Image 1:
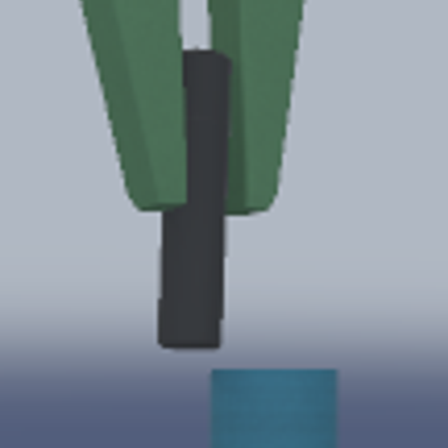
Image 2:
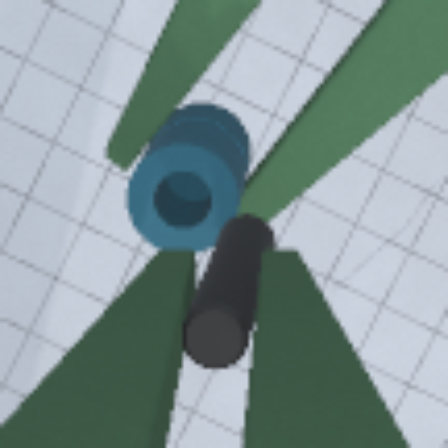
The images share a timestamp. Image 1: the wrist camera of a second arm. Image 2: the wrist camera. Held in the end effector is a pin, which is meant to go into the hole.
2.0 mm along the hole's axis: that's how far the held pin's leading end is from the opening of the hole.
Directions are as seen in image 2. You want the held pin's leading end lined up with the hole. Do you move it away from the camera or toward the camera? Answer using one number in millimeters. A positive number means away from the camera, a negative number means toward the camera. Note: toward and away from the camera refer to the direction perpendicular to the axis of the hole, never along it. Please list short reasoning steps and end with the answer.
Image 2: tip at x=247, y=240, hole at x=182, y=199
Image 1: tip at x=189, y=349, hole at x=274, y=368
Let g be the gap along the axis, d the offset away from image 2's camera, and s the offset to the right in image 2
s ≈ 8.3 mm
In image 2 it looks 1.5 mm out along the axis: 0.28 g + 0.96 d - 0.08 s = 1.5
In image 1 it looks 2.0 mm out along the axis: 1.0 g = 2.0
Solving: g = 2.0 mm, d = 1.7 mm
Final answer: -1.7
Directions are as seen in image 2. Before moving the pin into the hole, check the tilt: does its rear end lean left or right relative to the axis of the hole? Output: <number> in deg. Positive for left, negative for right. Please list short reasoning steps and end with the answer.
Tip at x=247, y=240
20 mm back along its center line: x=226, y=302
If it were straight, that would be at x=234, y=299
The difference has a component of 6.4 px left
At about 10.04 px/mm, that's 6.4 / 10.04 = 0.6 mm
Its rear end leans asin(0.6 / 20) = 2° that way, so its tip points right
Final answer: 2
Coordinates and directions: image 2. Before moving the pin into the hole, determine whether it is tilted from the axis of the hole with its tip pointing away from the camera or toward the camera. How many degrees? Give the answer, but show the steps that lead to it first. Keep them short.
If it were straight, the pin would be seen about 17° from end-on
It's seen about 18° from end-on
Its rear end leans 18 - 17 = 1° away from the camera, so its tip points toward the camera
Final answer: Toward, 1°
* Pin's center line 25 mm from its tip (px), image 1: x=198, y=102
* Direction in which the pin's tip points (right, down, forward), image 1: [-0.02, 0.99, -0.13]
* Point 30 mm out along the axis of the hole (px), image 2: x=148, y=285
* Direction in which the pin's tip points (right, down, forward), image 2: [0.05, -0.14, 0.99]
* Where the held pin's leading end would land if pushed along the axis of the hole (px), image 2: x=248, y=235
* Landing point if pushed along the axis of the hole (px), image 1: x=189, y=368
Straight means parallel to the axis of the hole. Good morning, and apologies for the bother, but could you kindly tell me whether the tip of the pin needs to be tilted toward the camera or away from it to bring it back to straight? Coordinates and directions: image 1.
Away
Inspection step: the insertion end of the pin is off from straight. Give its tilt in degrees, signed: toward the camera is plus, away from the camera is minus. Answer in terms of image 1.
2°
